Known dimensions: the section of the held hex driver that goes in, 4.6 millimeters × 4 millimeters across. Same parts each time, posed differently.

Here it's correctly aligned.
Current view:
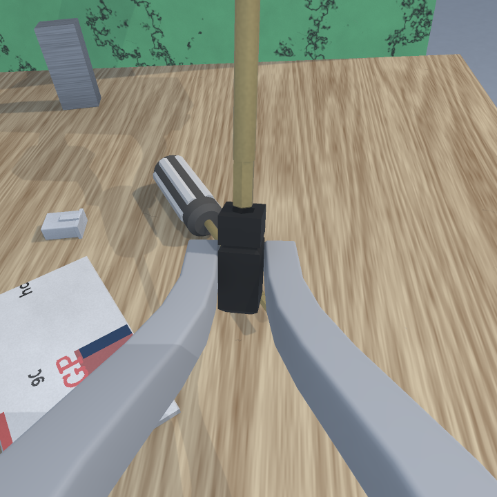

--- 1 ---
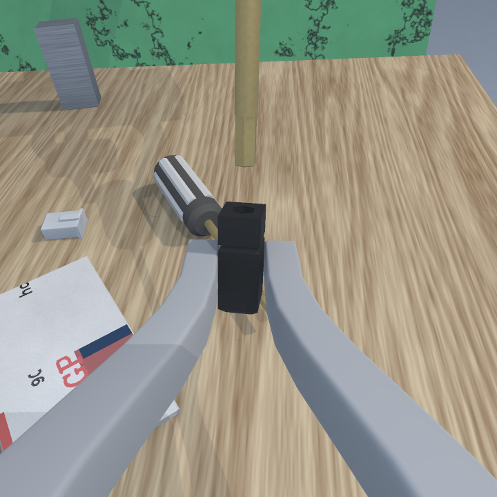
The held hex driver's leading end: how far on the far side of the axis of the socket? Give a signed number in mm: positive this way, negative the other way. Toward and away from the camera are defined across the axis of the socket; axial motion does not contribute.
-0.2
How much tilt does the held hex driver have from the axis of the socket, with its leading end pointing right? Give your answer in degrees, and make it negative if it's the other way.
0
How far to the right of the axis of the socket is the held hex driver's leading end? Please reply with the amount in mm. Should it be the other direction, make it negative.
0.3
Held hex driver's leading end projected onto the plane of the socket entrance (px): (244, 210)
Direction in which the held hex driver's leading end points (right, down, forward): [-0.02, 0.91, 0.41]
